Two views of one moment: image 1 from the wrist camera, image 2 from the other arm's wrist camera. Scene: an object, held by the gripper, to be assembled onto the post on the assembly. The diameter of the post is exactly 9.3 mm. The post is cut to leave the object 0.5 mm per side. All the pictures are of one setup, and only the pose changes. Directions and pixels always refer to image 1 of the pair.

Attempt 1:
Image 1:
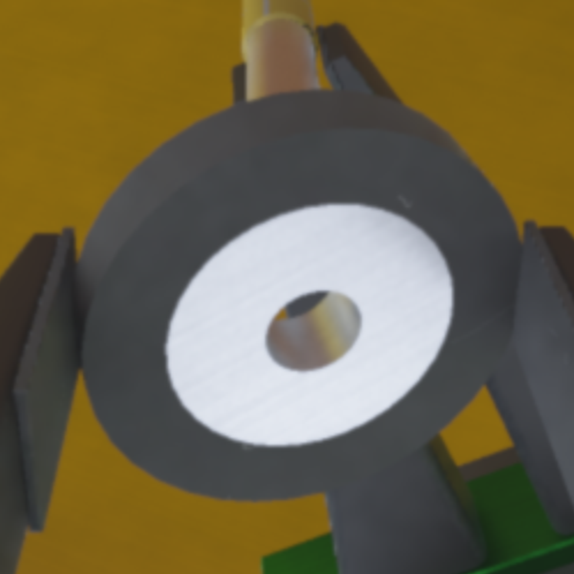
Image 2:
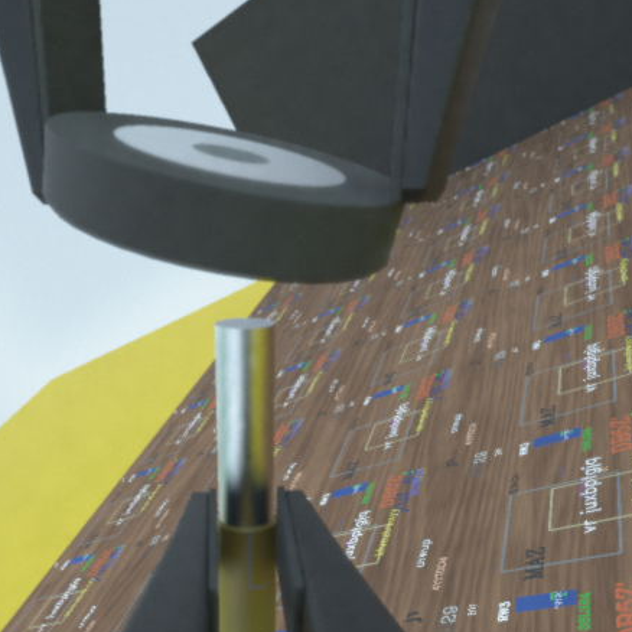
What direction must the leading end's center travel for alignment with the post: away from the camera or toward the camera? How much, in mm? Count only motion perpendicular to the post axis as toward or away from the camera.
toward, 8.6 mm
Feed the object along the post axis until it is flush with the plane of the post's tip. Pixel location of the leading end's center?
(285, 215)
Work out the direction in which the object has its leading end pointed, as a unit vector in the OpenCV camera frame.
[-0.29, -0.51, 0.81]

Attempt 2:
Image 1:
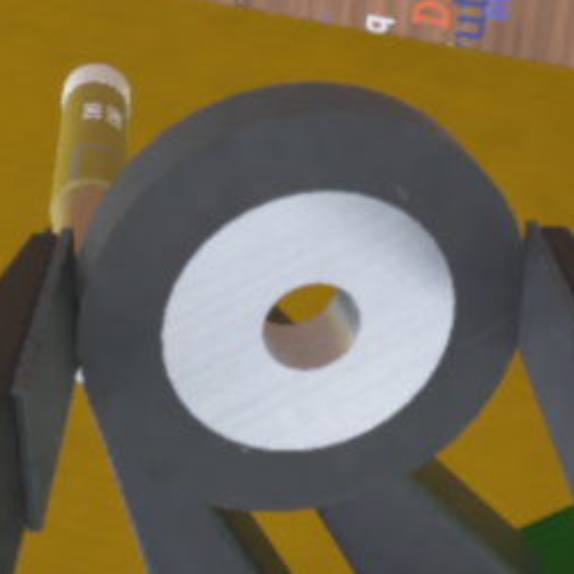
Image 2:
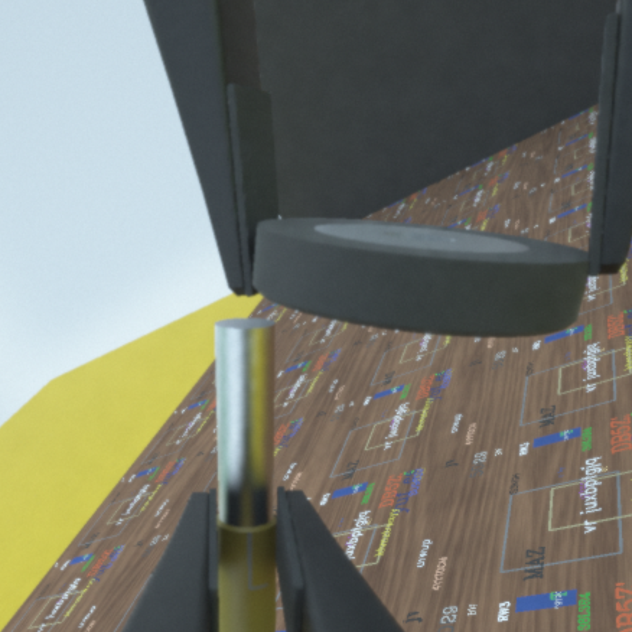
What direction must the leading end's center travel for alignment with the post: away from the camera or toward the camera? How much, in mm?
away, 7.2 mm
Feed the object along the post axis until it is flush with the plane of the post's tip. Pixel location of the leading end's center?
(288, 269)
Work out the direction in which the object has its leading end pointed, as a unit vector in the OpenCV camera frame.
[-0.23, -0.42, 0.88]

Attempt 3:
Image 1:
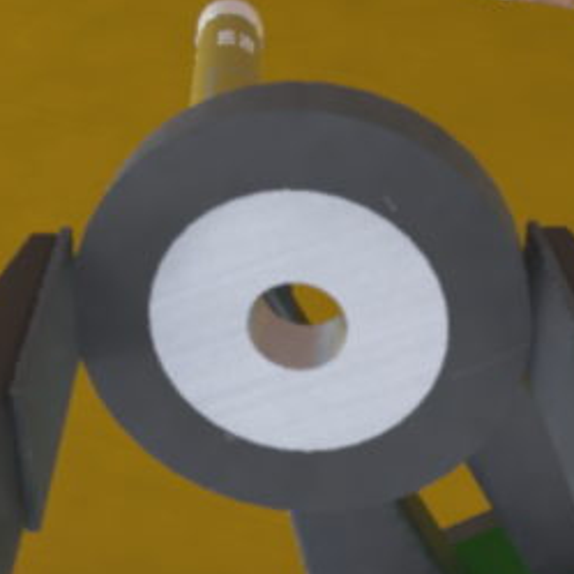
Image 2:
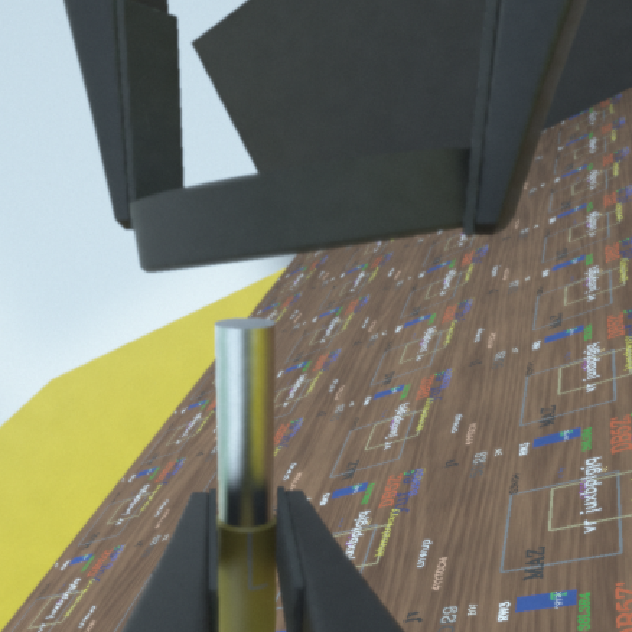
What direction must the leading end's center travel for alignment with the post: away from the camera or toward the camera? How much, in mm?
toward, 0.2 mm
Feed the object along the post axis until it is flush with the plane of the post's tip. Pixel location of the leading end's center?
(302, 236)
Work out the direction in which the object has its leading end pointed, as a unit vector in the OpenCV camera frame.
[0.10, -0.41, 0.91]

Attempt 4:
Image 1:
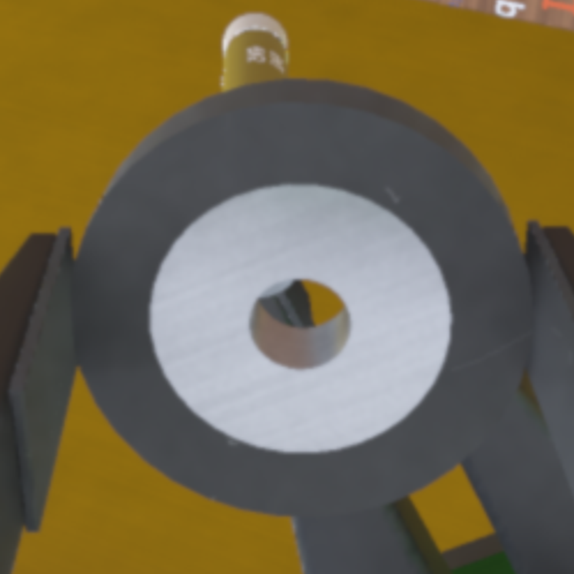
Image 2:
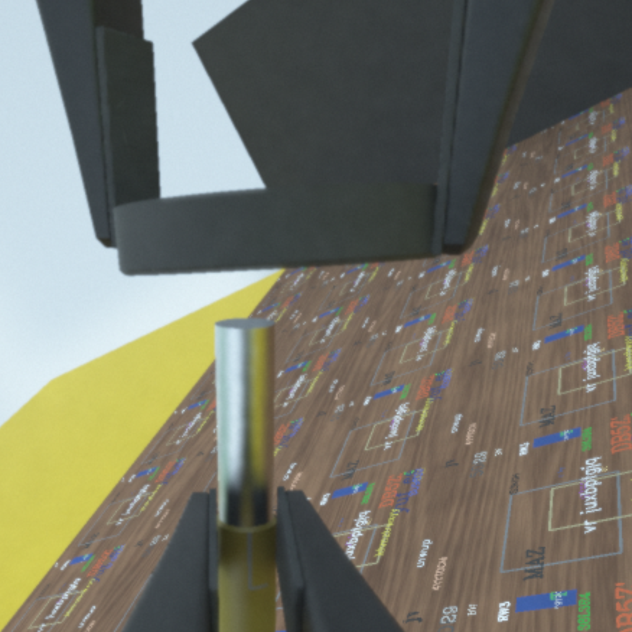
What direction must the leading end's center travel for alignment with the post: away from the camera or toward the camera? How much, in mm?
away, 1.4 mm
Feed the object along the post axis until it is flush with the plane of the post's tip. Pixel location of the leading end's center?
(299, 249)
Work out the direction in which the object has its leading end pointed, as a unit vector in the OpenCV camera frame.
[0.03, -0.37, 0.93]
